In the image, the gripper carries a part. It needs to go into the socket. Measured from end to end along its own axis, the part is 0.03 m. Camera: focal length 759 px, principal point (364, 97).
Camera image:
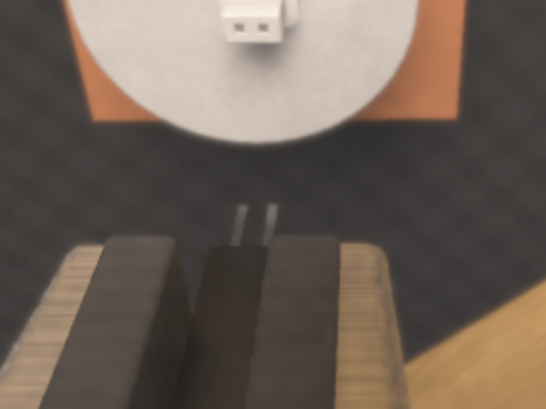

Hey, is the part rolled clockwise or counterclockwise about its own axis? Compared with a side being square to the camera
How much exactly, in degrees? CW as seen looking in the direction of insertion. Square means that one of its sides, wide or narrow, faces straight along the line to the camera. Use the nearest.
Counterclockwise, 12°

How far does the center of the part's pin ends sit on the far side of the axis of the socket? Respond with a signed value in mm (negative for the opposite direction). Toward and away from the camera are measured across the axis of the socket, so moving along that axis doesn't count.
4.7

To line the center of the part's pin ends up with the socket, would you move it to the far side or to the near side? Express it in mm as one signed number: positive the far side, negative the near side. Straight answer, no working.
-4.7

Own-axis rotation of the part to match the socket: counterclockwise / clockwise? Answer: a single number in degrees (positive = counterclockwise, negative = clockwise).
0

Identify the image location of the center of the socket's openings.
(251, 29)

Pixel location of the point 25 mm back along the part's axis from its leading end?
(225, 396)

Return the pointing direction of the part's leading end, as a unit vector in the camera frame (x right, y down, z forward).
[0.00, -0.55, 0.84]

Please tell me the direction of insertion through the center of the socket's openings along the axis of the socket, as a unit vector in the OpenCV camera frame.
[0.00, -0.55, 0.84]

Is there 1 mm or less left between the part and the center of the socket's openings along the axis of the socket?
No

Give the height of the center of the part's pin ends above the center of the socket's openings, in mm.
32.9 mm

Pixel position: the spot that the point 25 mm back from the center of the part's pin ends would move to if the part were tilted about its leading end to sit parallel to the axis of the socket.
(225, 396)

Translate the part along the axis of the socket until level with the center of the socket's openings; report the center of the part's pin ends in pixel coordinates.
(283, 64)
